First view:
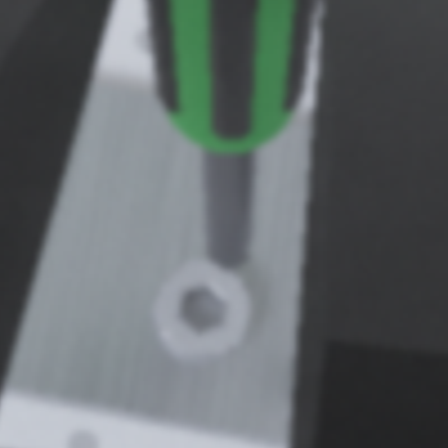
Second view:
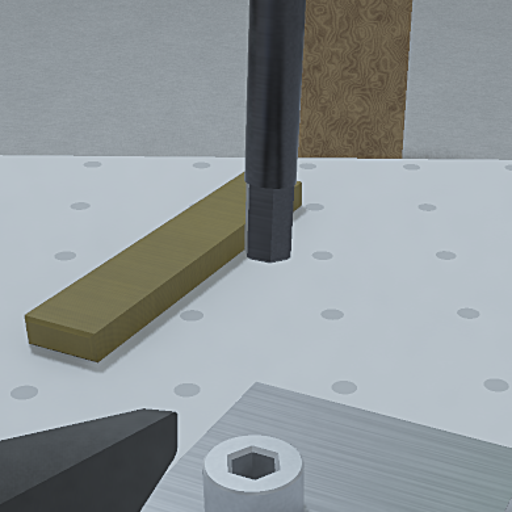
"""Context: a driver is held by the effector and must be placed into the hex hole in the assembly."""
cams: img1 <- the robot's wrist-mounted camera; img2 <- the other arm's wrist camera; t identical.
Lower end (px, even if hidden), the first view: (228, 250)
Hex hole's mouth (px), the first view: (203, 307)
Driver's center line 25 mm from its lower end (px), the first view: (228, 209)
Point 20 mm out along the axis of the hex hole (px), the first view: (215, 286)
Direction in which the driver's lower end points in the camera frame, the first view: [0.03, 0.40, 0.92]
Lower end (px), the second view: (267, 255)
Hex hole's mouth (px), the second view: (253, 462)
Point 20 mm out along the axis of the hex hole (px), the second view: (250, 348)
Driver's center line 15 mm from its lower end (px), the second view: (272, 141)
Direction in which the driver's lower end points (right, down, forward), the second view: [-0.09, 0.86, 0.51]
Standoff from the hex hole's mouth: 34.9 mm
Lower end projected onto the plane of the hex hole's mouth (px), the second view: (269, 467)
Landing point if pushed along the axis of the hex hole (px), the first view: (207, 290)
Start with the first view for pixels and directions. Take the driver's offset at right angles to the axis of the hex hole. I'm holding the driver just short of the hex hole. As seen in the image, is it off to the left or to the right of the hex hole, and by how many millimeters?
To the right, 0.6 mm
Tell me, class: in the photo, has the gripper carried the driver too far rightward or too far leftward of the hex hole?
It has carried it too far rightward.
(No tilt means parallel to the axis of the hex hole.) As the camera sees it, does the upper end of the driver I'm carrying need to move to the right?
Yes
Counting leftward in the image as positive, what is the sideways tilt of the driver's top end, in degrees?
6°
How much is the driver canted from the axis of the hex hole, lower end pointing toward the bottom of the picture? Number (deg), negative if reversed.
1
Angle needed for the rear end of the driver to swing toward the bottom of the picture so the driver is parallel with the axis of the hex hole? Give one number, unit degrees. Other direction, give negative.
1
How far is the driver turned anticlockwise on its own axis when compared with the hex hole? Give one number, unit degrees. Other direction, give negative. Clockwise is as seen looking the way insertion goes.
3
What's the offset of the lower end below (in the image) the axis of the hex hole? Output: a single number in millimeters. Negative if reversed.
-2.8
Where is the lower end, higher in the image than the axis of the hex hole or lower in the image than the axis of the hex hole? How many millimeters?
2.8 mm higher
